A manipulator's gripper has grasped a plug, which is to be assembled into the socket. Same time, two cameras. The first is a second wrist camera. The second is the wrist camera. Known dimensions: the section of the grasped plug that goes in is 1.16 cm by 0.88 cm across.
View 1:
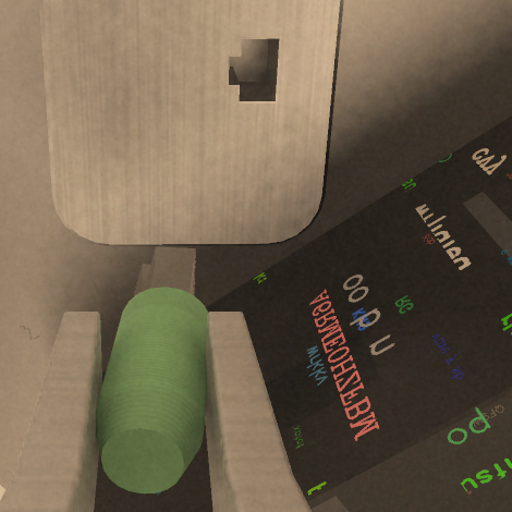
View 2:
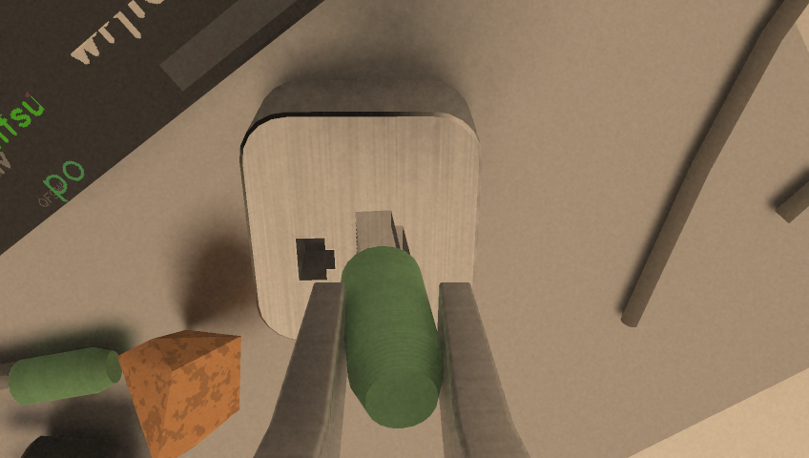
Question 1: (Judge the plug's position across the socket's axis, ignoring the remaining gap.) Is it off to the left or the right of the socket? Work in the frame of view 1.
left
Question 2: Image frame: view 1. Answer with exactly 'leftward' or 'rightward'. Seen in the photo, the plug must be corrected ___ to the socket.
rightward
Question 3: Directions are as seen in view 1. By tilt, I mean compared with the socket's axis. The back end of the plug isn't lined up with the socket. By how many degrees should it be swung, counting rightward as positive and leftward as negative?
+6°
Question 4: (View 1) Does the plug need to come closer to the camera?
Yes.
